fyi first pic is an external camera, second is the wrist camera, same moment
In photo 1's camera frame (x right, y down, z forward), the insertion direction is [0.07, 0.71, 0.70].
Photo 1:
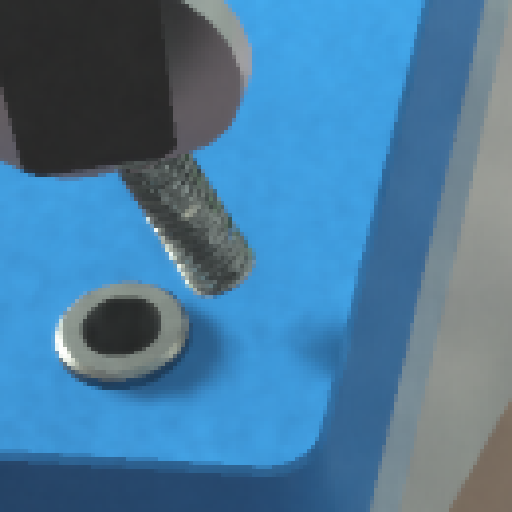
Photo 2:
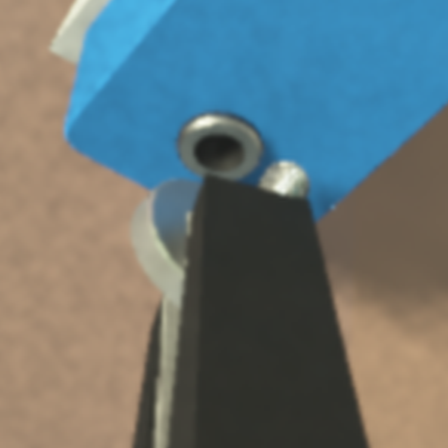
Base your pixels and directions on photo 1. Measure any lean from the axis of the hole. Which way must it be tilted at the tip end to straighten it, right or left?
left
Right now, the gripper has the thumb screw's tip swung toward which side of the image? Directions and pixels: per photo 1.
Right
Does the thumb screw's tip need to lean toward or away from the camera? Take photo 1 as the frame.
It needs to lean away from the camera.
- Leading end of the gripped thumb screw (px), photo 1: (224, 274)
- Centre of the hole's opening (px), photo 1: (121, 326)
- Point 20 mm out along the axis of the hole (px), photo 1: (76, 114)
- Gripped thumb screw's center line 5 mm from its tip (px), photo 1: (190, 220)
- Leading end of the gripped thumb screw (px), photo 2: (288, 182)
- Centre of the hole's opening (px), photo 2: (219, 152)
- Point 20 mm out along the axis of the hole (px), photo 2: (203, 295)
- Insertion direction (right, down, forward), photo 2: [0.07, -0.72, 0.69]
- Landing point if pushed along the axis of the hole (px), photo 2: (288, 165)
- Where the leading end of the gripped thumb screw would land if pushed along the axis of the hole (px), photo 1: (228, 299)
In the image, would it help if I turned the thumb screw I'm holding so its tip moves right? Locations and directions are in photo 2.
No
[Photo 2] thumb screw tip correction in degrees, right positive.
-15
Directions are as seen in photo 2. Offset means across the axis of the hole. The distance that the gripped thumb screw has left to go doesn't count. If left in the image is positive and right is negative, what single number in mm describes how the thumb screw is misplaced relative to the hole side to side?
-7.4 mm
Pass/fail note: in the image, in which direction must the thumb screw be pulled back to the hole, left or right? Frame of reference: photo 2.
Left
